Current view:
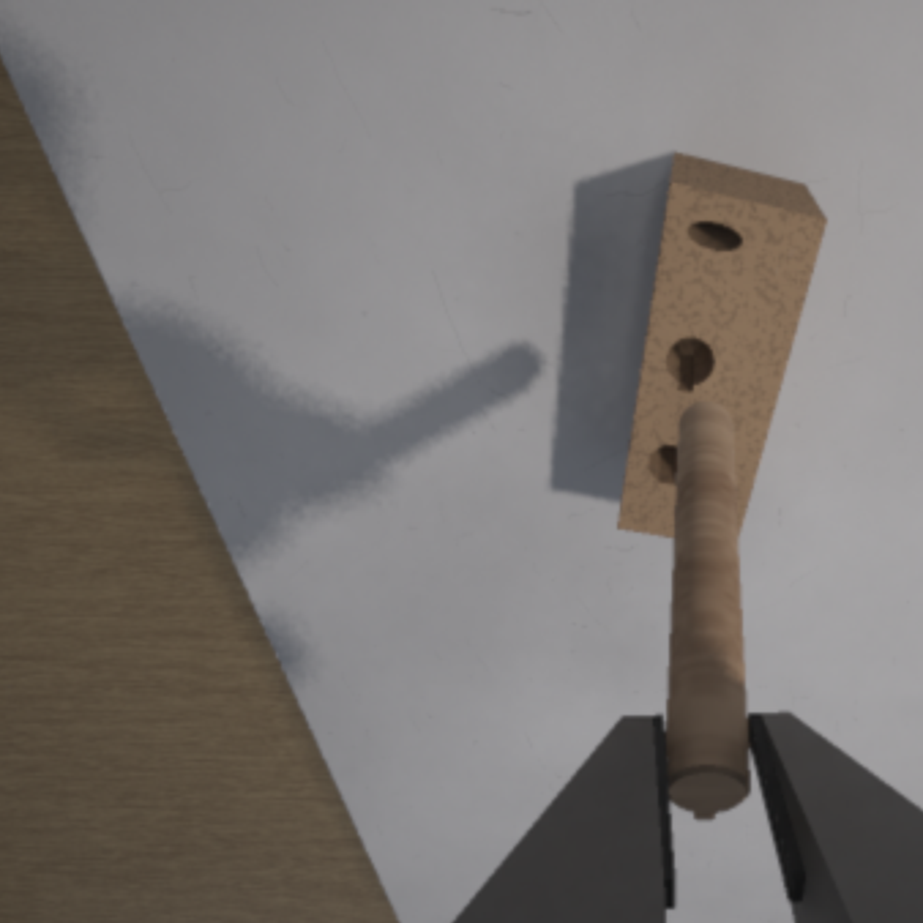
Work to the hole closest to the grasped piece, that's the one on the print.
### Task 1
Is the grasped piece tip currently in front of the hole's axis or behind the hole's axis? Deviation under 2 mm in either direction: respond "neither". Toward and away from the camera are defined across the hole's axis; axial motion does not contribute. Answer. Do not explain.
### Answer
In front
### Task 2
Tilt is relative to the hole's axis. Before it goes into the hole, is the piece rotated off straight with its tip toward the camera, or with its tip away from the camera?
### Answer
It's rotated with its tip toward the camera.
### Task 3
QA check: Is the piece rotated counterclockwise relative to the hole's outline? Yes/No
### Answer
Yes
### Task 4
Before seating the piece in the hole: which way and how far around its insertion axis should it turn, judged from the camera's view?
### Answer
clockwise 9.1°
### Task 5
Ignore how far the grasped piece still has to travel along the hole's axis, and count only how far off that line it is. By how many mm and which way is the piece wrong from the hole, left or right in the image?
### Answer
3.4 mm right
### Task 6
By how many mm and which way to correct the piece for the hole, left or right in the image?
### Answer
3.4 mm left
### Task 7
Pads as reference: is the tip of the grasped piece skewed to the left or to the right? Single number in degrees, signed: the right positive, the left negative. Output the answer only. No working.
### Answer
+4.1
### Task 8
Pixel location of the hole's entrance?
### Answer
(690, 361)
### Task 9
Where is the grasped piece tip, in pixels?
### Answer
(705, 424)
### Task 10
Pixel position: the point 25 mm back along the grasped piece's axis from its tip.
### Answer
(705, 494)
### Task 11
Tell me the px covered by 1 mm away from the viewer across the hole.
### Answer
3.8
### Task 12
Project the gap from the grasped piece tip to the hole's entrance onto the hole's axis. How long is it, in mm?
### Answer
43.4 mm
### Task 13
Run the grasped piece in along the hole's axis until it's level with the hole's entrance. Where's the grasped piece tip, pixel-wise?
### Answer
(703, 351)
